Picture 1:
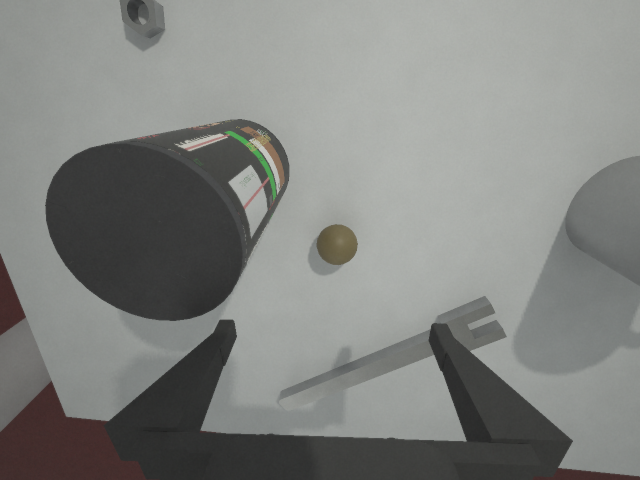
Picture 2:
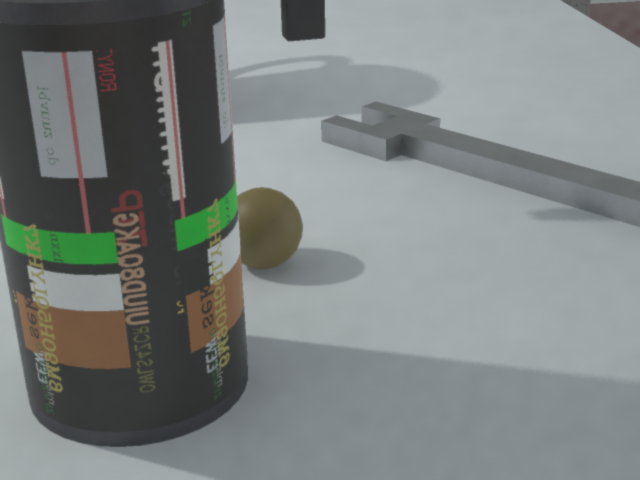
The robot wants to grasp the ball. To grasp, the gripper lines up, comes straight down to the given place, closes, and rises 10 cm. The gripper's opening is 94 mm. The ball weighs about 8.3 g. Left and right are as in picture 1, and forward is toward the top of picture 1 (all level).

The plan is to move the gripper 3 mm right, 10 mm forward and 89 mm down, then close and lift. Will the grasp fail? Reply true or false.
false

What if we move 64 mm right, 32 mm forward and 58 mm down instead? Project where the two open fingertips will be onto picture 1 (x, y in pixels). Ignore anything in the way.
(360, 224) and (516, 225)

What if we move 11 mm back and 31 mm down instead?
(253, 306) and (411, 309)

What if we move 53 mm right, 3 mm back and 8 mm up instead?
(343, 348) and (551, 352)

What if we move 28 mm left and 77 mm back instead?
(205, 425) and (361, 431)
